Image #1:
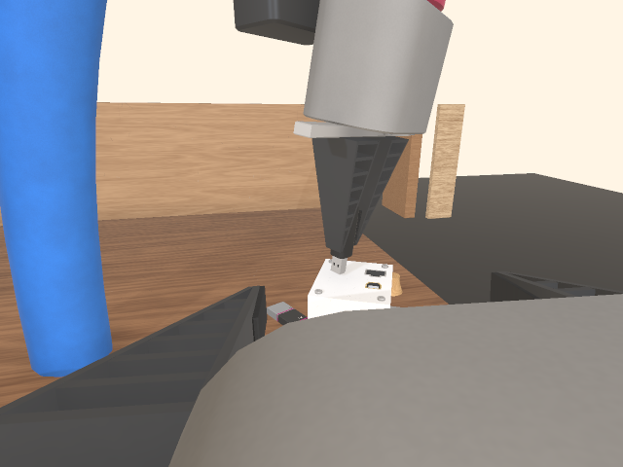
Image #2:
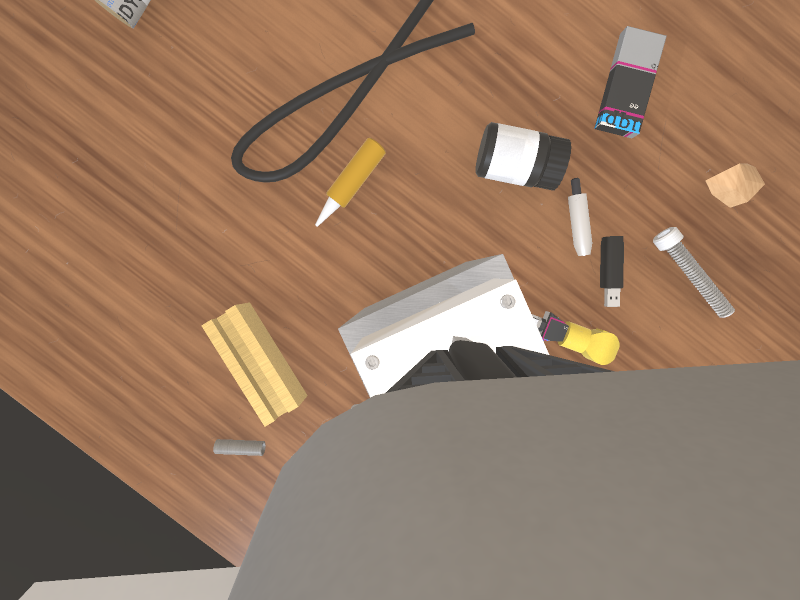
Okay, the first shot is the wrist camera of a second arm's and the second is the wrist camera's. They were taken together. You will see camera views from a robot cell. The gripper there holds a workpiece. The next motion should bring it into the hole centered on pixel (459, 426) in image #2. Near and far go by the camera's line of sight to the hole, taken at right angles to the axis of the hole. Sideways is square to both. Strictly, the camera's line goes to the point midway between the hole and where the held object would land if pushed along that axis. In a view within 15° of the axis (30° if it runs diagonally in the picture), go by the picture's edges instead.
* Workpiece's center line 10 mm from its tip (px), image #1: (340, 257)
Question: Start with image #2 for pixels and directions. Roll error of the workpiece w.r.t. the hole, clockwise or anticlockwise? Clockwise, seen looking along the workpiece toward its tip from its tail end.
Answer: Clockwise
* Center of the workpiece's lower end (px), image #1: (338, 271)
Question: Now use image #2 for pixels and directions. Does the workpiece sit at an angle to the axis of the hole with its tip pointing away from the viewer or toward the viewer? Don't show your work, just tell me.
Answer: Toward
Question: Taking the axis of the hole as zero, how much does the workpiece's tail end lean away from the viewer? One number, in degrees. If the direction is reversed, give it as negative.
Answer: 6
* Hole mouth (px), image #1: (373, 285)
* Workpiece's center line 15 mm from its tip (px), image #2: (470, 362)
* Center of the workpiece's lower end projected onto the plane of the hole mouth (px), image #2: (461, 347)
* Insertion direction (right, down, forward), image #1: [-0.01, 0.95, 0.32]
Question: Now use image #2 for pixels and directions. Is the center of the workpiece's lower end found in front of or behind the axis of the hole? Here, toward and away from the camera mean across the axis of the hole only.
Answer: In front
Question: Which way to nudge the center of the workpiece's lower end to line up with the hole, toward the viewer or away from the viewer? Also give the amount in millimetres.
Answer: Away, 23.7 mm
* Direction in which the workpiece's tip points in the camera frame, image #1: [-0.11, 0.93, 0.34]
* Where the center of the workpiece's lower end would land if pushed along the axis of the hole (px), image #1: (338, 274)
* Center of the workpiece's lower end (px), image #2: (461, 349)
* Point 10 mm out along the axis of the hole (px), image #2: (463, 437)
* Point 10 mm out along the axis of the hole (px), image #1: (374, 270)
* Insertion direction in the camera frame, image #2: [0.02, -0.06, 1.00]
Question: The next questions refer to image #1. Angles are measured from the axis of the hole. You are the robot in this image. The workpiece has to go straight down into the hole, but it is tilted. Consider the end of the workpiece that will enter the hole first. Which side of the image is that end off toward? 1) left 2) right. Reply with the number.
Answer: 1
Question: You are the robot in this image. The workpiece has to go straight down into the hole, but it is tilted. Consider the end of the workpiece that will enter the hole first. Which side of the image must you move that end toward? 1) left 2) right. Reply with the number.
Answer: 2
